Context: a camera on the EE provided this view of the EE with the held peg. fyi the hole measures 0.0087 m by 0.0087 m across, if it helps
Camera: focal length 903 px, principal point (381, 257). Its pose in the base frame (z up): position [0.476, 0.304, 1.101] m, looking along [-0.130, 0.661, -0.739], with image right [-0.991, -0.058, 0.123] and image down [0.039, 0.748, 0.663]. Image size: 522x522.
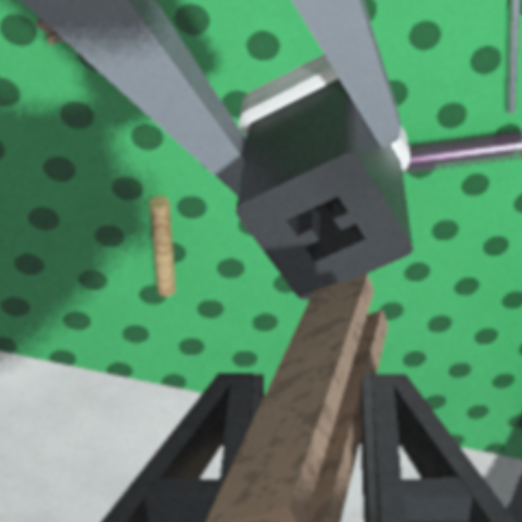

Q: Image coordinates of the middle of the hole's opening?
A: (326, 230)
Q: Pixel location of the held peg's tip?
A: (350, 308)
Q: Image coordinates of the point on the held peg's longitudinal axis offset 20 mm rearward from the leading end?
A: (326, 377)
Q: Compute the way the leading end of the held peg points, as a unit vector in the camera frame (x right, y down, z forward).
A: [0.11, -0.35, 0.93]
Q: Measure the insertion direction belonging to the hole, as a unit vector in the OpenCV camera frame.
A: [-0.05, -0.59, 0.81]
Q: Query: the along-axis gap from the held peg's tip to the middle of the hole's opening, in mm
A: 16
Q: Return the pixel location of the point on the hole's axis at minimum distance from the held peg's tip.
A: (326, 297)
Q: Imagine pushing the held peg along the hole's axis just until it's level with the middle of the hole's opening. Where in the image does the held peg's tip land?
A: (348, 241)
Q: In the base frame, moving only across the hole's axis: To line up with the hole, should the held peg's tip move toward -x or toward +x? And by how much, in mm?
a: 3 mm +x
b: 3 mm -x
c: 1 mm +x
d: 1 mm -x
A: a
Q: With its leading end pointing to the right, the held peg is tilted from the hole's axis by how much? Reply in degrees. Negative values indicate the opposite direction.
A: 9
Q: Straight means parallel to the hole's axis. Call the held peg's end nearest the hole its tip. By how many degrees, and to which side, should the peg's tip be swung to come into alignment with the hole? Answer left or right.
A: 9 degrees, left
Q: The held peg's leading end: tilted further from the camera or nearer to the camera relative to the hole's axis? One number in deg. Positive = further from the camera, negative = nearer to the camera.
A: 16
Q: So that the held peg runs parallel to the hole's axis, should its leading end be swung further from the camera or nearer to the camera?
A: nearer
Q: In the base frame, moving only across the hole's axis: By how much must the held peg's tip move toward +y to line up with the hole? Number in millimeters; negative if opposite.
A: -2
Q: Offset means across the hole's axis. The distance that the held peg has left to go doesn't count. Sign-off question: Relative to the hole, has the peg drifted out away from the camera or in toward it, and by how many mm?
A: Out away from the camera, 2 mm
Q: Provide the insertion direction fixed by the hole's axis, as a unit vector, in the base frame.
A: [-0.08, 0.10, -0.99]
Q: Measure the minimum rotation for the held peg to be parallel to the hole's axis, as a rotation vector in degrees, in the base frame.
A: [-15, -10, 0]
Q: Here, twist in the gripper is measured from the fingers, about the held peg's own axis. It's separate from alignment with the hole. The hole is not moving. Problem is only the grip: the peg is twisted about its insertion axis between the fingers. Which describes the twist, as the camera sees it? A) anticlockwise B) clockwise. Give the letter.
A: A
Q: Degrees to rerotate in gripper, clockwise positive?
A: +23°
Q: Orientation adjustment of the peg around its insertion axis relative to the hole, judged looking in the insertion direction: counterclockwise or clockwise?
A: counterclockwise
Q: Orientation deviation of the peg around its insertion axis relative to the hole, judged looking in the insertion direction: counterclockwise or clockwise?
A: clockwise
